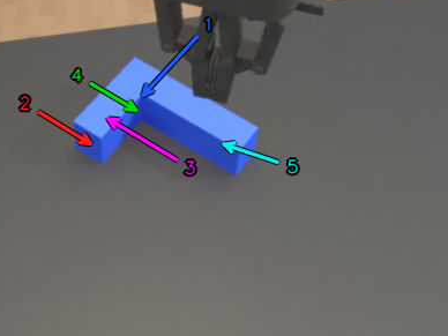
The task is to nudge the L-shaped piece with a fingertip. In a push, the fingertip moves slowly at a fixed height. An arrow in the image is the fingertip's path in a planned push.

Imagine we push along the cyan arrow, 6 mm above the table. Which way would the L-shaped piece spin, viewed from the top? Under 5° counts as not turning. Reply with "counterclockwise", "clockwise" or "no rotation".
no rotation
